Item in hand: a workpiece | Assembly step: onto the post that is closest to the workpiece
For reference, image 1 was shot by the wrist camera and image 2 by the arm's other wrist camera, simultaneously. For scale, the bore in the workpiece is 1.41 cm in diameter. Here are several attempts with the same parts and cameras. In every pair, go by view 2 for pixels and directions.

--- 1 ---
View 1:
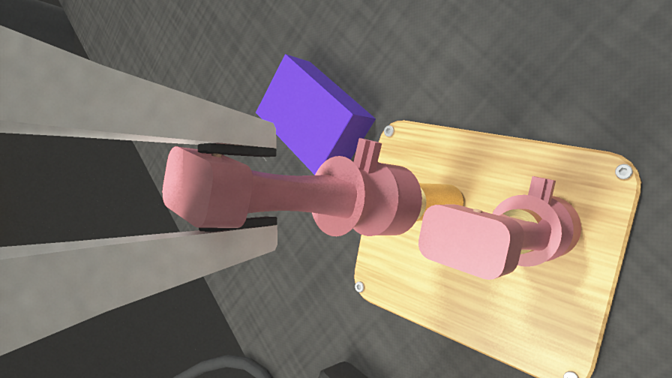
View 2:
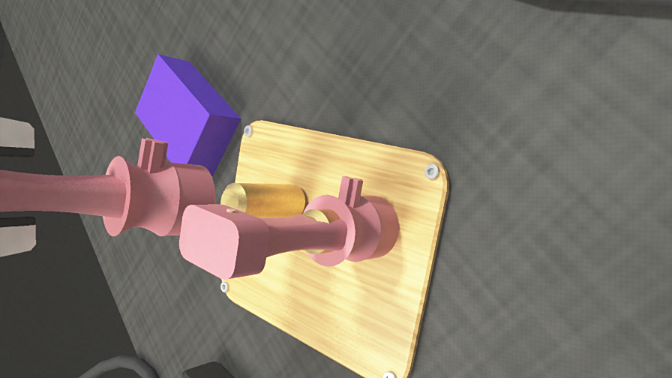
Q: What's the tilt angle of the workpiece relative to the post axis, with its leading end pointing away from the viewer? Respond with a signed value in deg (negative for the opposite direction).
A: -8
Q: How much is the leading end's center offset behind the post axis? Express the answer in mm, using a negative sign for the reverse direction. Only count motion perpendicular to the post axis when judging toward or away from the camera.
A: -5.9
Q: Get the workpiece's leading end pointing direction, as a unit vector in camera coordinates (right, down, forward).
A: [0.73, 0.06, 0.68]

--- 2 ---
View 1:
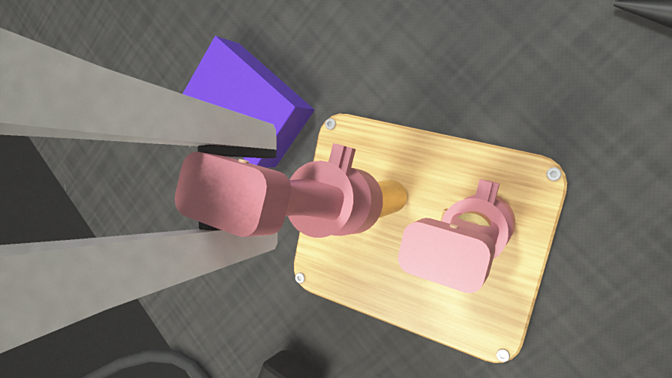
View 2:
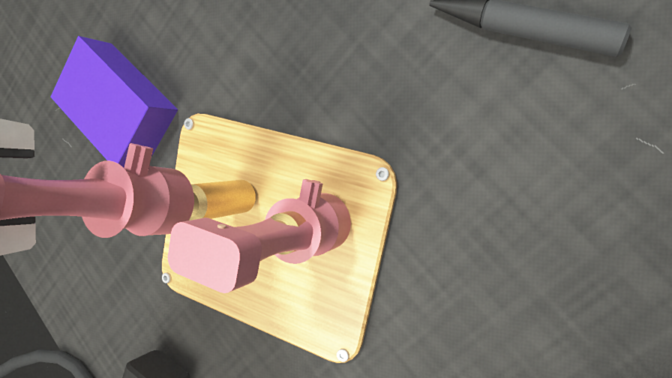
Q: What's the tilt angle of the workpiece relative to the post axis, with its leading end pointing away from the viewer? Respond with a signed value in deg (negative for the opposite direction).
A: 1
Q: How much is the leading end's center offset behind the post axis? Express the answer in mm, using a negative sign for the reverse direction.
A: -1.0
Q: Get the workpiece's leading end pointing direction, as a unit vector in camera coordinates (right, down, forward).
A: [0.43, 0.05, 0.90]

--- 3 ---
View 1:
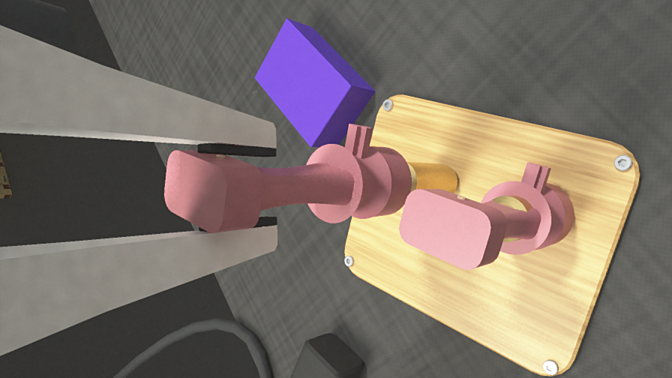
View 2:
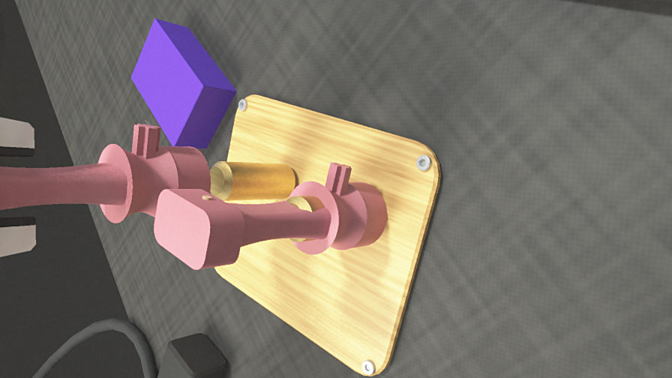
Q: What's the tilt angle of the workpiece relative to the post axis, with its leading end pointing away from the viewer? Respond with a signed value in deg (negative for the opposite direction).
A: -1
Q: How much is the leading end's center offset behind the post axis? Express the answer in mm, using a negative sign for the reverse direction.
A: -1.9
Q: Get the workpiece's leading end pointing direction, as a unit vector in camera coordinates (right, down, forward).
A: [0.66, -0.04, 0.75]

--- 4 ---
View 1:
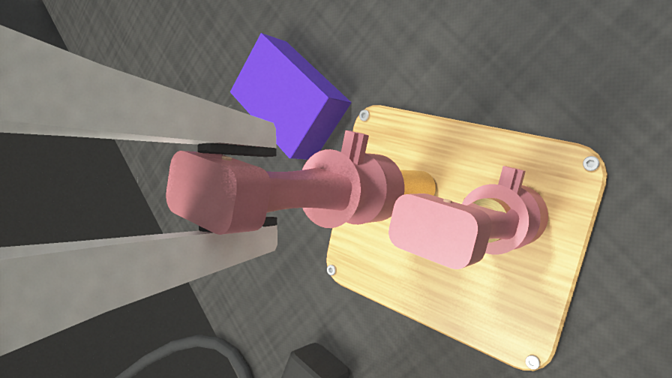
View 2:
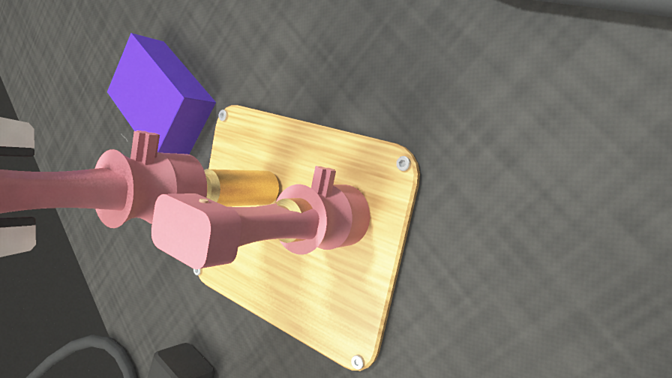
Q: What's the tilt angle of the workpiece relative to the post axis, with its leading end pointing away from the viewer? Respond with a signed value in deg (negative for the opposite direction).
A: 0
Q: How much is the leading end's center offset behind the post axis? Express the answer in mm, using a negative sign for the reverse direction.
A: -5.1
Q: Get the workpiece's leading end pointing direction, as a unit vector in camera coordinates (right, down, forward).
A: [0.60, -0.01, 0.80]

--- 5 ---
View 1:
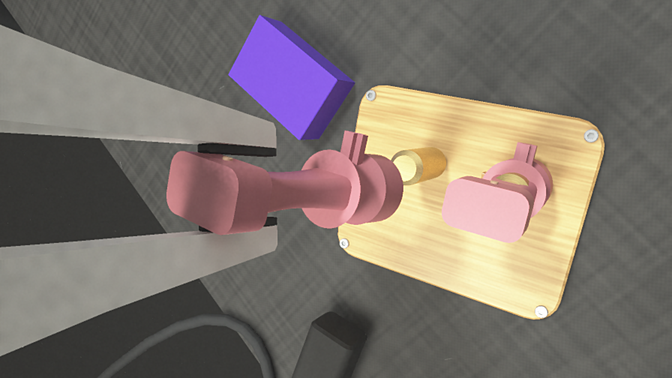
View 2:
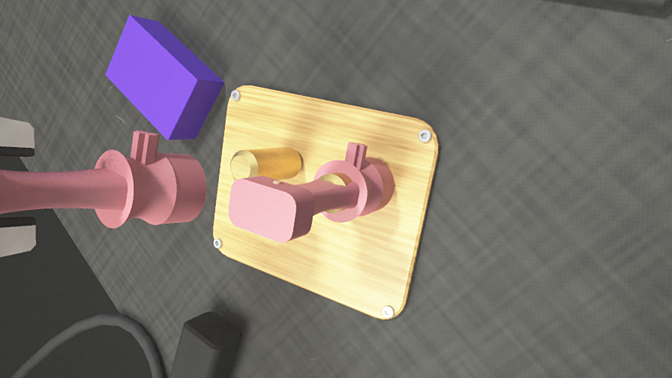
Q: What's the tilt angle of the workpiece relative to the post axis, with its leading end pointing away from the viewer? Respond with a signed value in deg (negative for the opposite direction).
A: -6
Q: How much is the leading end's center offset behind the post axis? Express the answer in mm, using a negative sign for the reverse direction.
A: -0.1
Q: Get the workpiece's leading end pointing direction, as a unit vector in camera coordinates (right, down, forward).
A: [0.59, -0.01, 0.81]
